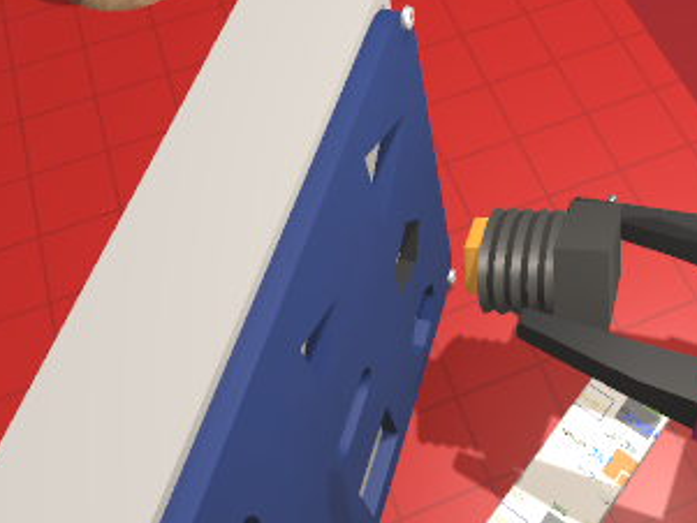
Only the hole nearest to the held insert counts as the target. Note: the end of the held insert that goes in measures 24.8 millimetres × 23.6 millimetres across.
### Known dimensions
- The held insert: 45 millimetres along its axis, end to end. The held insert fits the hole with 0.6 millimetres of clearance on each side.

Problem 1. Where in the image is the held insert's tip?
(472, 258)
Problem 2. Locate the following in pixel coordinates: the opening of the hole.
(407, 253)
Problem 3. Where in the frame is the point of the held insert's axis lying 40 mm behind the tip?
(598, 263)
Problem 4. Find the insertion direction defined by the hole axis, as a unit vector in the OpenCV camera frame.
[-0.97, -0.18, 0.14]
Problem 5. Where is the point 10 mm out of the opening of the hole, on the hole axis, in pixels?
(437, 259)
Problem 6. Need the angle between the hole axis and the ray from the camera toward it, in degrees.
76°
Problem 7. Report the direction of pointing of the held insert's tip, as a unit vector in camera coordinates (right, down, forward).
[-0.98, -0.04, 0.19]
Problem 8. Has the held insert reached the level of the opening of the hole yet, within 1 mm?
no
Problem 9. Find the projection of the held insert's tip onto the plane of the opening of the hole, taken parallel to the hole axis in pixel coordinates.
(405, 245)
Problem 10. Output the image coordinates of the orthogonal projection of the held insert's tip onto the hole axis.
(474, 266)
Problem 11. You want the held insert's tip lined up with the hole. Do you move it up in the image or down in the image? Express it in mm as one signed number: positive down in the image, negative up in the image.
+3
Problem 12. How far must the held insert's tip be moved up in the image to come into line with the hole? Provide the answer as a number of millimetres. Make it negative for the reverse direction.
-3
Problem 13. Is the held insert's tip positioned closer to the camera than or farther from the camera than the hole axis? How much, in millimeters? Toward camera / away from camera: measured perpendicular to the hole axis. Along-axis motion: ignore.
Unclear from this view: probably between 9 mm closer and 4 mm farther. I'd look again from closer, or from another side.
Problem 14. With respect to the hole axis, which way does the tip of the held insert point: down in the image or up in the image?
down
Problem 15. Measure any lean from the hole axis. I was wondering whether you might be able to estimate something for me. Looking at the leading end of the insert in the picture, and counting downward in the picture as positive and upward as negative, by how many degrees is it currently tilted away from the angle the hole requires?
+8°
